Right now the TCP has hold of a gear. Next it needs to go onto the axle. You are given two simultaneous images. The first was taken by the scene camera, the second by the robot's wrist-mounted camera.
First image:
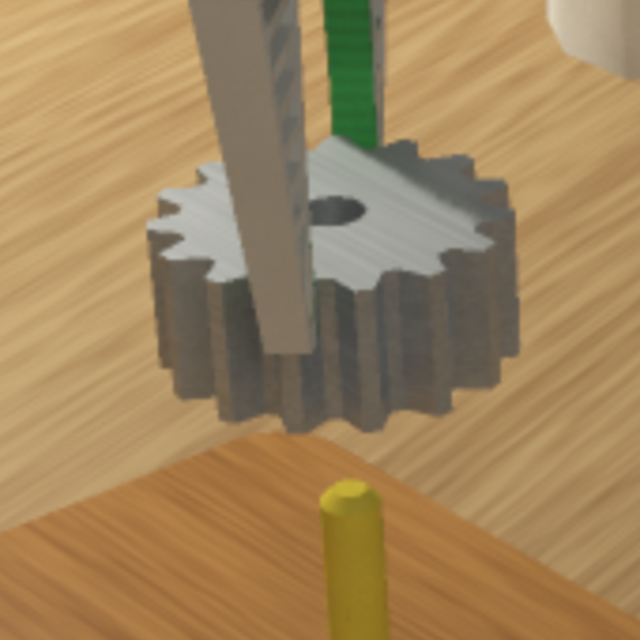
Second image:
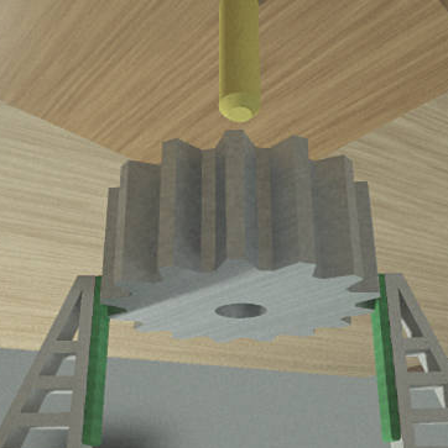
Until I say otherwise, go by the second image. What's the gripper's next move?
It's lined up and straight, so guide it straight on.
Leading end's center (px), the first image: x=340, y=349
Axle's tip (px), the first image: x=349, y=488
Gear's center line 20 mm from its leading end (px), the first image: x=332, y=221
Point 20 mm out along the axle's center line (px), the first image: x=341, y=365
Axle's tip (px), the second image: x=239, y=114
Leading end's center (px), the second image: x=239, y=208
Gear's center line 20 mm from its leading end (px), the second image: x=240, y=302
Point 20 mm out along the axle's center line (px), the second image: x=240, y=197
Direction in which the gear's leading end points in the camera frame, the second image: [-0.02, -0.95, 0.32]
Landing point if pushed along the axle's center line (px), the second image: x=238, y=114
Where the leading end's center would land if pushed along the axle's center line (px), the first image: x=350, y=487
